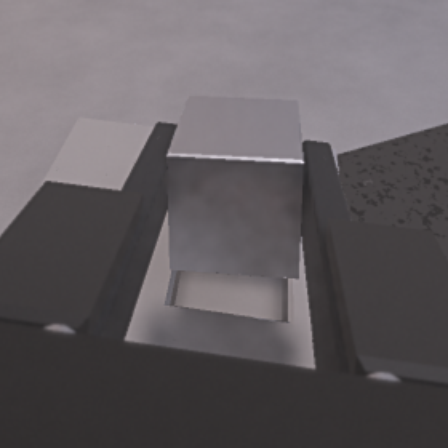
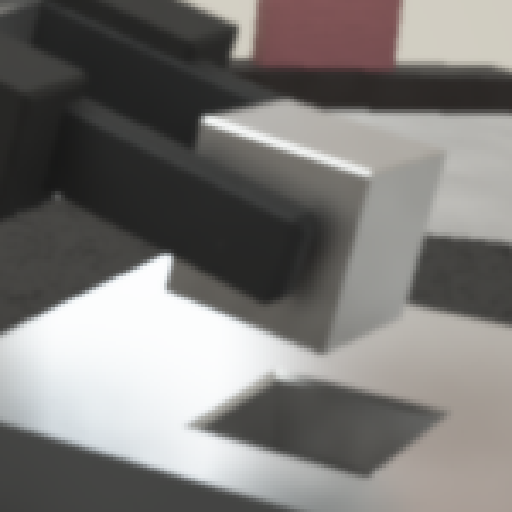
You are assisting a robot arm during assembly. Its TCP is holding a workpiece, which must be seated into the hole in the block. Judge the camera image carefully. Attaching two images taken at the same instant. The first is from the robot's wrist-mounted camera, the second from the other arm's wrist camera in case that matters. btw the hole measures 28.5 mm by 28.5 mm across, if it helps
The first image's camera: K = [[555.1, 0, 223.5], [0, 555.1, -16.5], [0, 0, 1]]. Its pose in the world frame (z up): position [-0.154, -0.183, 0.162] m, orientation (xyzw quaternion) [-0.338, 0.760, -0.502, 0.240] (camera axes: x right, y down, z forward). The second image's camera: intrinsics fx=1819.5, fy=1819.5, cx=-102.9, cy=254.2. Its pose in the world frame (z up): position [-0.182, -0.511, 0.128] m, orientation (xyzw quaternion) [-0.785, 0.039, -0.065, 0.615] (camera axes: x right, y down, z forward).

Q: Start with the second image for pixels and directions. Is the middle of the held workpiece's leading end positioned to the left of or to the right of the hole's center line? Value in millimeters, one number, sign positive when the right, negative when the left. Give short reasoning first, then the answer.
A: Leading end at (282, 306), hole at (318, 419)
Gap along the axis ≈ 17.3 mm
Pushed straight in, it lands at (276, 409)
Its miss has a component of 42.0 px to the left
Scale that way ≈ 6.5 px/mm
Offset = 42.0 / 6.5 = 6.5 mm
Final answer: -6.5
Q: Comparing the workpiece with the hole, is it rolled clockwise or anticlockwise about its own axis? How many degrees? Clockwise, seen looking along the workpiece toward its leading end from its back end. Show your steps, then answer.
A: Across its leading end, its midline runs from (206, 276) to (363, 338)
Matched to the hole, that would run from (206, 276) to (363, 338)
So it's rolled about 0°
Final answer: 0 deg
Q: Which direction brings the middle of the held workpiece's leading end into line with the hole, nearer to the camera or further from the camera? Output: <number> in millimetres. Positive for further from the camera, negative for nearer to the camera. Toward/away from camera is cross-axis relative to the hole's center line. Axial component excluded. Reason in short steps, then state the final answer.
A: The second image: leading end at (282, 306), hole at (318, 419)
The first image: leading end at (237, 232), hole at (233, 259)
Let g be the gap along the axis, d the offset away from the second image's camera, and s the offset to the right in the second image
s ≈ -6.5 mm
In the second image it looks 17.0 mm out along the axis: 0.92 g + 0.39 d = 17.0
In the first image it looks 0.2 mm across the axis (right is positive): -0.9 d - 0.44 s = 0.2
Solving: g = 17.2 mm, d = 3.0 mm
Final answer: -3.0
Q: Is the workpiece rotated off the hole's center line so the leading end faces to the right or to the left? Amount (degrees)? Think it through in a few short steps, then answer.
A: Leading end at (282, 306)
20 mm back along its center line: (313, 185)
If it were straight, that would be at (290, 182)
The difference has a component of 22.9 px to the right
At about 6.72 px/mm, that's 22.9 / 6.72 = 3.4 mm
Its back end leans asin(3.4 / 20) = 10° that way, so its leading end points to the left
Final answer: 10 deg left
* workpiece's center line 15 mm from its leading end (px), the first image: (238, 176)
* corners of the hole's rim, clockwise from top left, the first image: (188, 211), (287, 224), (288, 318), (169, 301)
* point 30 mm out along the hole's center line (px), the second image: (330, 236)
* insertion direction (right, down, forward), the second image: [0.01, 0.95, 0.31]
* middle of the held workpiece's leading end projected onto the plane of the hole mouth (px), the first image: (232, 283)
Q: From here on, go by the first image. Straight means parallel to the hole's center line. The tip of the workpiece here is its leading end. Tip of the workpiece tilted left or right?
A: Right
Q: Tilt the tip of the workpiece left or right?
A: Left
